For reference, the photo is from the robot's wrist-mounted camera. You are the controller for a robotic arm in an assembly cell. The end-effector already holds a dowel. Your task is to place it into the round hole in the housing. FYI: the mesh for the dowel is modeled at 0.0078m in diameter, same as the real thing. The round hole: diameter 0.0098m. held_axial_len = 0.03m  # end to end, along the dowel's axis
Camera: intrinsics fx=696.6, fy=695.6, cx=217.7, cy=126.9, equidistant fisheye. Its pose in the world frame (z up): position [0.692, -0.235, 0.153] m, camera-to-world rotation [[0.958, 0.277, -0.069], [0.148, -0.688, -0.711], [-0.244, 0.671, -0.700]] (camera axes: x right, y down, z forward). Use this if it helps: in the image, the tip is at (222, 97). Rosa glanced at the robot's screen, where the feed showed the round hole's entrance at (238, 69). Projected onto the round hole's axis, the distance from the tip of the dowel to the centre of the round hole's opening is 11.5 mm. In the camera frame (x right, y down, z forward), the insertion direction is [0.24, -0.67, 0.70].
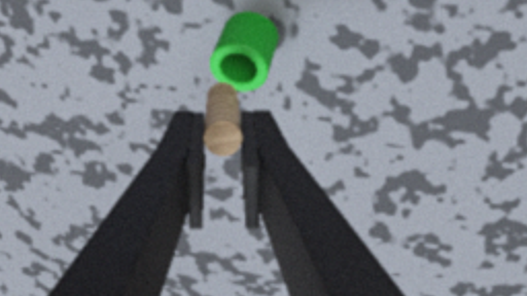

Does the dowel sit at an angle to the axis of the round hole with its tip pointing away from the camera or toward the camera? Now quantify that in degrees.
away, 27.5 degrees
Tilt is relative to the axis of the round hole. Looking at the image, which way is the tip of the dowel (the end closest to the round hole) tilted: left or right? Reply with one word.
left
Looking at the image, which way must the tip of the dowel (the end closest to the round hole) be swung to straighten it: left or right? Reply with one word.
right
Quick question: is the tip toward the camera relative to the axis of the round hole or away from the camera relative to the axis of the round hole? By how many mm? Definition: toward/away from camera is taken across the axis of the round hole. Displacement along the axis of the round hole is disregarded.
away, 0.7 mm
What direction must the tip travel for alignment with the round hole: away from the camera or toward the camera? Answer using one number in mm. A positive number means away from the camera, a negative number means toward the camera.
-0.7
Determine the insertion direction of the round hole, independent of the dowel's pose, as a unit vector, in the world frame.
[0.00, 0.00, -1.00]
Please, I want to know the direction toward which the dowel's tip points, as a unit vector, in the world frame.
[-0.15, -0.45, -0.88]
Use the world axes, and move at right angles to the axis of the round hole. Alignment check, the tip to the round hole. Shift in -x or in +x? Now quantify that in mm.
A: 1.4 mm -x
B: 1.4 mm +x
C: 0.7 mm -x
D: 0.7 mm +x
B
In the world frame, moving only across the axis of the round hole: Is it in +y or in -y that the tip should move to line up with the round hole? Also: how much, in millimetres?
+y, 0.6 mm
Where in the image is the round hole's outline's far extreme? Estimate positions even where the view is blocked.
(233, 82)
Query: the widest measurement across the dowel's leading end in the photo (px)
31 px
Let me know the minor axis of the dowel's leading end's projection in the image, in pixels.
30 px
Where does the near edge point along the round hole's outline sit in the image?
(243, 55)
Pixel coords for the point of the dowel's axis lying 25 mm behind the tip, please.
(222, 130)
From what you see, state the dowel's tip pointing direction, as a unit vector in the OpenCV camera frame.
[0.00, -0.33, 0.94]
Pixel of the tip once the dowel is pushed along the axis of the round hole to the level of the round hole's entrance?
(232, 69)
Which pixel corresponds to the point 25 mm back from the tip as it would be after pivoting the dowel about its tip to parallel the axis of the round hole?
(195, 169)
